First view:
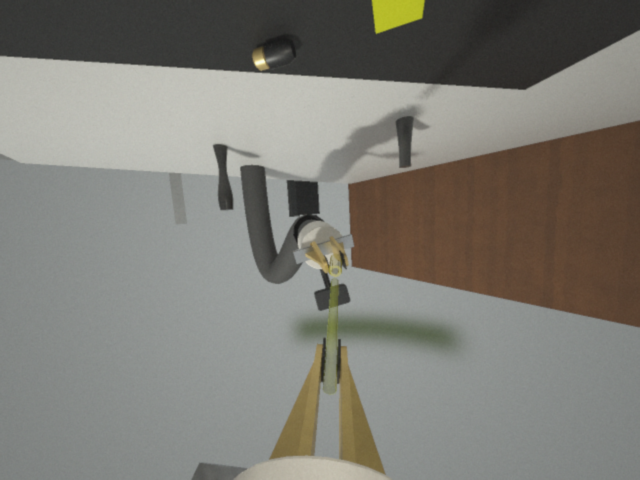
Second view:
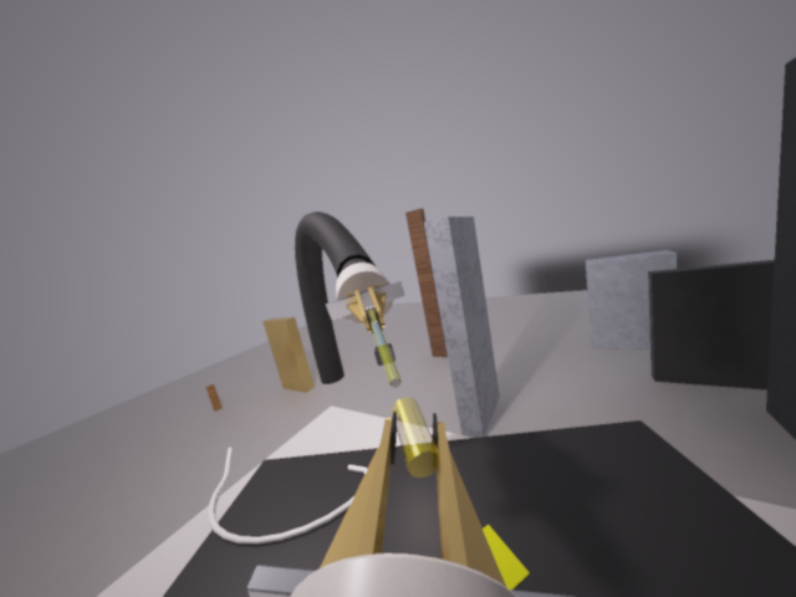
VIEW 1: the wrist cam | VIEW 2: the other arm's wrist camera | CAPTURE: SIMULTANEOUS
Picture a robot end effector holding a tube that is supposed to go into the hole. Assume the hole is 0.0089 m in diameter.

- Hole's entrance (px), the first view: (335, 271)
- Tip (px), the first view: (334, 280)
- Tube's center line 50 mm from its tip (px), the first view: (333, 309)
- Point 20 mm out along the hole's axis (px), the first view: (334, 279)
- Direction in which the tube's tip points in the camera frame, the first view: [0.09, -0.31, 0.95]
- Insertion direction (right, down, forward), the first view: [0.09, -0.31, 0.95]
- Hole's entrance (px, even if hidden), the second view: (404, 408)
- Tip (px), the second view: (395, 382)
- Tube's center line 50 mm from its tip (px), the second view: (382, 345)
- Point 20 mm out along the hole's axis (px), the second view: (397, 386)
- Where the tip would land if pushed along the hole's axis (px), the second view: (404, 408)
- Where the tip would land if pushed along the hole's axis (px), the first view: (335, 271)

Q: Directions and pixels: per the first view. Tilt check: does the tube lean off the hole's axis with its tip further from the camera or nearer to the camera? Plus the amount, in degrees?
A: 0.0°
